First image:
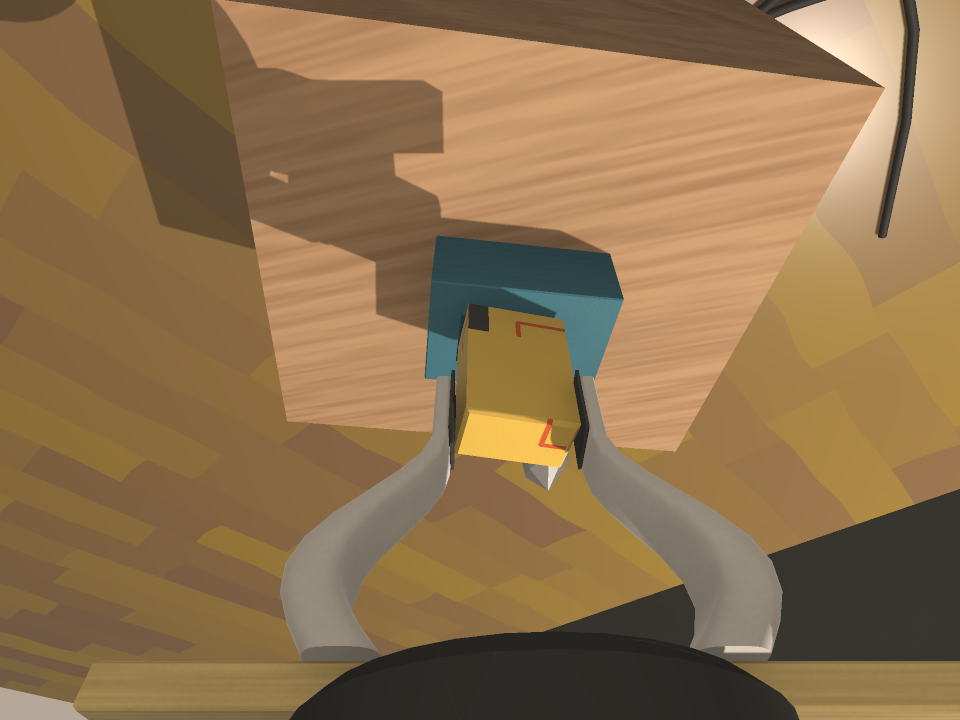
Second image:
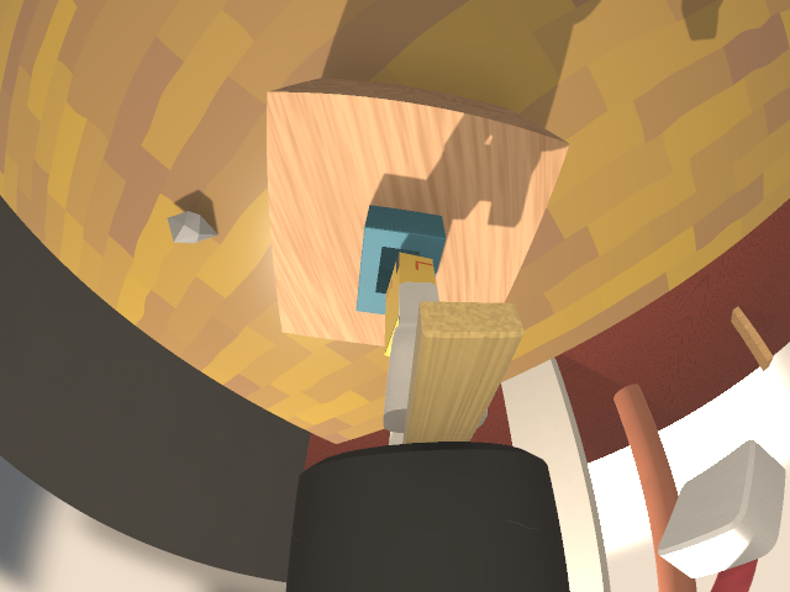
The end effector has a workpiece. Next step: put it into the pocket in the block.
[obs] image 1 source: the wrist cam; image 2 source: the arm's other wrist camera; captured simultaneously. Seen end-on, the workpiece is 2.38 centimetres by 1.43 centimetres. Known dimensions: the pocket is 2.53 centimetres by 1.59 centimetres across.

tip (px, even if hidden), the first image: (509, 331)
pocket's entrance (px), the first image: (506, 343)
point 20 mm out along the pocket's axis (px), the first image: (508, 399)
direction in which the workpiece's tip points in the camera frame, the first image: [0.00, -0.66, 0.75]
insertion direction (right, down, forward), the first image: [0.00, -0.68, 0.73]
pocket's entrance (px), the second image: (396, 273)
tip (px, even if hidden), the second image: (408, 276)
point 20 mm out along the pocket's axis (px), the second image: (395, 303)
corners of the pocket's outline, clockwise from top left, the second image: (382, 246), (419, 251), (409, 296), (375, 292)
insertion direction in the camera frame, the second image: [0.03, -0.66, 0.75]
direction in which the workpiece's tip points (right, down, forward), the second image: [0.00, -0.66, 0.75]
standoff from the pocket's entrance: 1.4 mm
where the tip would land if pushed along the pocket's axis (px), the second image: (408, 274)
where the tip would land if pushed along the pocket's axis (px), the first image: (509, 328)

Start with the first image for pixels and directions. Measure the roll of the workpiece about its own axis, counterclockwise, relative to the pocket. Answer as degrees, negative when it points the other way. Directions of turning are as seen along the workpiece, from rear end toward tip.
-5

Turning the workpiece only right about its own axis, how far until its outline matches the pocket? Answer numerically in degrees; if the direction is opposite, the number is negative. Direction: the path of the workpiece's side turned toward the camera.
-5

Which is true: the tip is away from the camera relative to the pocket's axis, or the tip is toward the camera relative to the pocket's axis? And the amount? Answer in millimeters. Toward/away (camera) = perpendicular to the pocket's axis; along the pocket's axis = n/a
5.1 mm toward

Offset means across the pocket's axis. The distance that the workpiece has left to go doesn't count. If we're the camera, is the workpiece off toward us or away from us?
toward us

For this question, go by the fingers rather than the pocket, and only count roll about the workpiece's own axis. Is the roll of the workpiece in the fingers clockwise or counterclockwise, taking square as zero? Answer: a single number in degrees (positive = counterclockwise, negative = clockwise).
-12

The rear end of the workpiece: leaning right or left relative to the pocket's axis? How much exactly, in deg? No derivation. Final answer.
0°

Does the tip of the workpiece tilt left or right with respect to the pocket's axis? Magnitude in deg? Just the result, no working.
0°

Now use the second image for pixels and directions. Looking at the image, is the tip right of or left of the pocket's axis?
right
